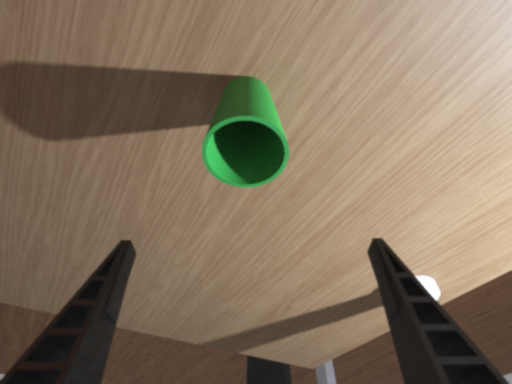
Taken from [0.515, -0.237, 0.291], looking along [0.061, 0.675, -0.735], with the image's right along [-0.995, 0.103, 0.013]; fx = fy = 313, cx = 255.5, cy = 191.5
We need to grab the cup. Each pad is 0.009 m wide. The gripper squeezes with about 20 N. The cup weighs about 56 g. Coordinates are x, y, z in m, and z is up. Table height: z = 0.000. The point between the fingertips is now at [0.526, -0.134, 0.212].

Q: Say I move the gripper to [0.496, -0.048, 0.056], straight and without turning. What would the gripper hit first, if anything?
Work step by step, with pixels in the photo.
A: Path of the gripper's tip: [252, 246] to [292, 167]
Height above the table: 0.212 m to 0.056 m
After 0.137 m, a finger hits the cup at [228, 181].
Answer: The cup

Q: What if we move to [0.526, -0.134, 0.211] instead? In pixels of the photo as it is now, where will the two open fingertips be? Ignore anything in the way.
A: [134, 245] and [368, 243]

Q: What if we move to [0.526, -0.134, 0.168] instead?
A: [157, 178] and [345, 177]

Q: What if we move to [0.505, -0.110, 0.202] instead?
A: [200, 258] and [401, 256]

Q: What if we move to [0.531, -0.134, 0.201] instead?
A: [129, 227] and [350, 226]

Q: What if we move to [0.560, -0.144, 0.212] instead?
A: [42, 237] and [287, 235]

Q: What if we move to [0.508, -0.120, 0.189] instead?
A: [193, 224] and [389, 222]

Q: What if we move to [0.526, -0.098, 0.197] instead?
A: [167, 266] and [352, 265]
